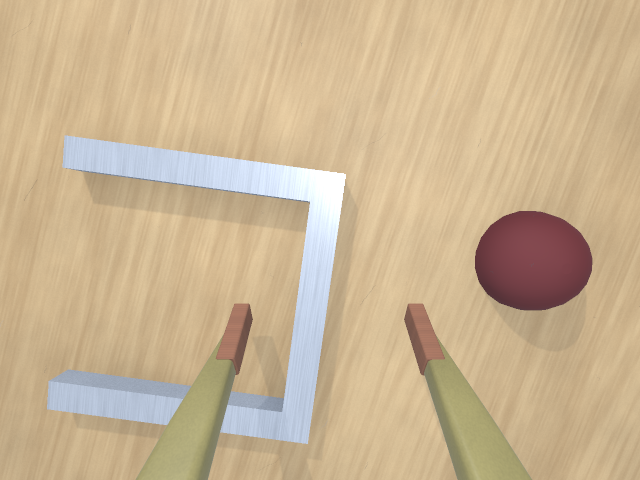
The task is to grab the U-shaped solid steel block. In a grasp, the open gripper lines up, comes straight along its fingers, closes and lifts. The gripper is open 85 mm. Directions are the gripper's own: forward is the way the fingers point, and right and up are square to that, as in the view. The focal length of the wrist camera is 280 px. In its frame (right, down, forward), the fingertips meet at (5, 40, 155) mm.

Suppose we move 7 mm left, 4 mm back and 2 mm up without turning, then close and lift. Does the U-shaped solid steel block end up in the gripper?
No

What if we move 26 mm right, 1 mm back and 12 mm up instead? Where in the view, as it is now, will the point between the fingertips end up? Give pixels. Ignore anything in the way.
(379, 297)

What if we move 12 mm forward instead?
(328, 295)

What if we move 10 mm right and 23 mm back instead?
(350, 347)
